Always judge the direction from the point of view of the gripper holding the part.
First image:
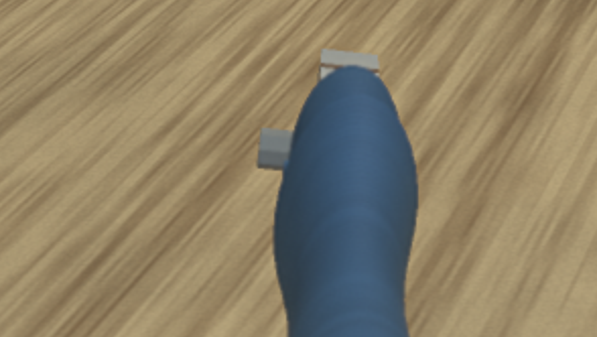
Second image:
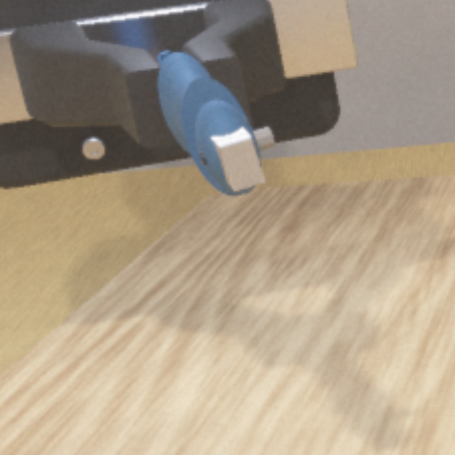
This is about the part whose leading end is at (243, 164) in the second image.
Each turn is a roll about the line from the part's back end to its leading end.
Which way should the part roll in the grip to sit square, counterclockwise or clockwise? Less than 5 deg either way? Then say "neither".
counterclockwise

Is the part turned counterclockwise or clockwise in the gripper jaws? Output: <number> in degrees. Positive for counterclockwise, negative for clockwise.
-7.3

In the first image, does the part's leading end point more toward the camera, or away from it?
away
